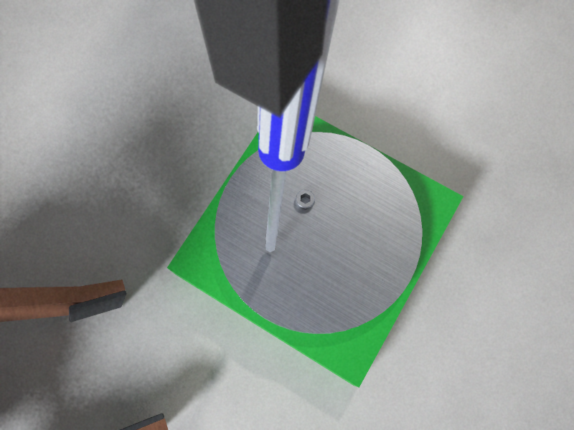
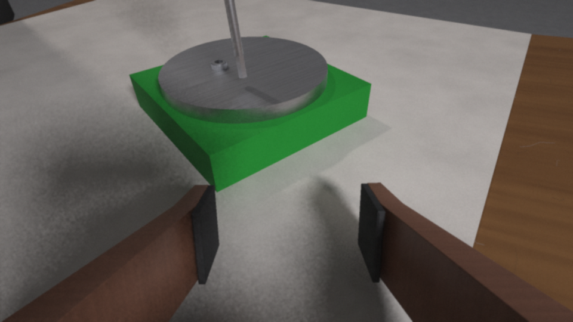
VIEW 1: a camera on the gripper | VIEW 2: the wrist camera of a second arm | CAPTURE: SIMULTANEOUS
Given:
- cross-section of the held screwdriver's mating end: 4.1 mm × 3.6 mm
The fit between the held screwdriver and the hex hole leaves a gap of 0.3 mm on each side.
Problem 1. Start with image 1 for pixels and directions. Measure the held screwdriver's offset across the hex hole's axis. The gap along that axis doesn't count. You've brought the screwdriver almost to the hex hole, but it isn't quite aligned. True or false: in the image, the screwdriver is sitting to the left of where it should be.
True
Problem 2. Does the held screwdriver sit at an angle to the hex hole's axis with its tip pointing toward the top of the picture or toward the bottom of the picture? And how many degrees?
7 deg down
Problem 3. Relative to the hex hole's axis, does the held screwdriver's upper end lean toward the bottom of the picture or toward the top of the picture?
Up
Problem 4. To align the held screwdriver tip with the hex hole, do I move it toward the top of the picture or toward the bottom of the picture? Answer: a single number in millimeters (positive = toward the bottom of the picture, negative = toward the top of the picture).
-21.1
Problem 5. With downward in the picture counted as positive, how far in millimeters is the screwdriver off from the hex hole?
+21.1 mm
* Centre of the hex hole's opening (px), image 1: (305,198)
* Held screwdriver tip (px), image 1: (270,247)
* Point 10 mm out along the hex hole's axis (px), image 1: (306,190)
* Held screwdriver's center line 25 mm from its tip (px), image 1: (272,225)
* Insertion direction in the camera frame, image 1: [0.02, 0.26, 0.96]
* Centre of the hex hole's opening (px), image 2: (218,61)
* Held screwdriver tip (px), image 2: (243,76)
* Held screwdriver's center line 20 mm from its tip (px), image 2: (234,31)
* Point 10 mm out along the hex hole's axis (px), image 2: (215,42)
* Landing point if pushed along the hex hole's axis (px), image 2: (243,79)
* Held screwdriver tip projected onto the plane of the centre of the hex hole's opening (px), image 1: (270,248)
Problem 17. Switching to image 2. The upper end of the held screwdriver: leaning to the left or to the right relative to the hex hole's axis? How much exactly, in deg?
4 deg left
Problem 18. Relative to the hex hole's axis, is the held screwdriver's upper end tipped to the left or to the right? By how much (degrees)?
4 deg left
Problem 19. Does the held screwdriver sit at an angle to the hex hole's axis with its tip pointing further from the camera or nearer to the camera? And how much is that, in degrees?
7 deg nearer
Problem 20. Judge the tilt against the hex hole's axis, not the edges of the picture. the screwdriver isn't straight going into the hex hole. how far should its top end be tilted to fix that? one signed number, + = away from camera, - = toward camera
-7°
